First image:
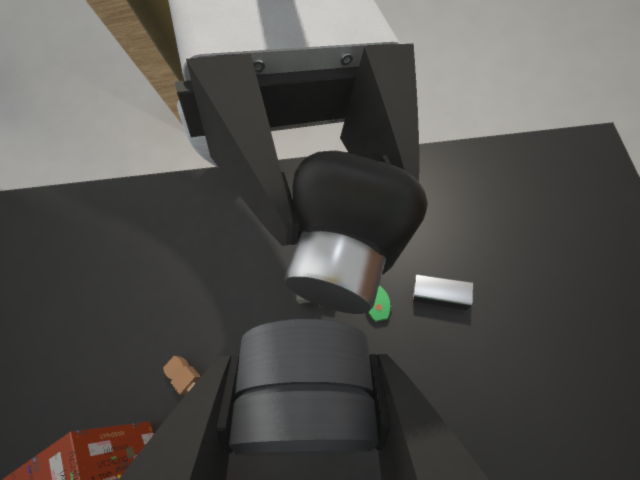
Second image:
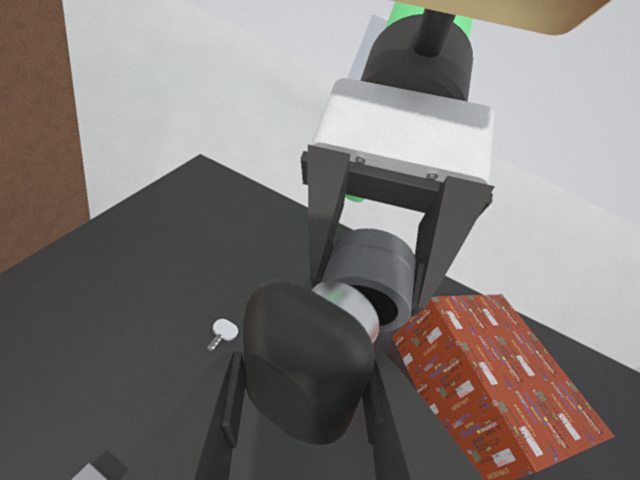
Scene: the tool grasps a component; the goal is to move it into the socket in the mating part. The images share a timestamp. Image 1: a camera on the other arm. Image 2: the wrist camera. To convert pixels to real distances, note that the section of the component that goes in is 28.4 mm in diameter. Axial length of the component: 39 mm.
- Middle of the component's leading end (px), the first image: (326, 296)
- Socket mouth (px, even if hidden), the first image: (305, 341)
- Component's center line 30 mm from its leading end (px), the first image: (353, 215)
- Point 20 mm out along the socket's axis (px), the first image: (305, 283)
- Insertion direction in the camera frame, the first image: [0.02, 0.82, -0.57]
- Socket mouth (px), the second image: (362, 307)
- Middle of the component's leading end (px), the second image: (344, 312)
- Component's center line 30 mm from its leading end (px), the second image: (295, 373)
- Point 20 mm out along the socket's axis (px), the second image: (352, 352)
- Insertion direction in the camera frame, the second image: [0.26, -0.69, 0.67]
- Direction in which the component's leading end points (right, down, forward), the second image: [0.55, -0.46, 0.70]
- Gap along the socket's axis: 10.5 mm
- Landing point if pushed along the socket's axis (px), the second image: (350, 289)
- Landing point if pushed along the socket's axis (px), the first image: (328, 330)
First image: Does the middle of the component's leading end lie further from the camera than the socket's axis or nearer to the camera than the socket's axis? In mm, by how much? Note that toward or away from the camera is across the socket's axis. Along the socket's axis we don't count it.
Nearer, 9.5 mm
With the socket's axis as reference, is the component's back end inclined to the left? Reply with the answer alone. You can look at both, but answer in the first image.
No
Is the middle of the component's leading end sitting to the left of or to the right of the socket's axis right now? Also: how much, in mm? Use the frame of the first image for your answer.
Right, 6.9 mm
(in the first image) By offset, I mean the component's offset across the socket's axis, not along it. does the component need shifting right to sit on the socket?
no
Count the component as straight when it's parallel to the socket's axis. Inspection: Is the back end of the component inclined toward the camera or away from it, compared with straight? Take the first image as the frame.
The back end is inclined 8° toward the camera.
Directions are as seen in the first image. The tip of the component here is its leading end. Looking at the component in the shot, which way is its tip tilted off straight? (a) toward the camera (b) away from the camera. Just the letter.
b
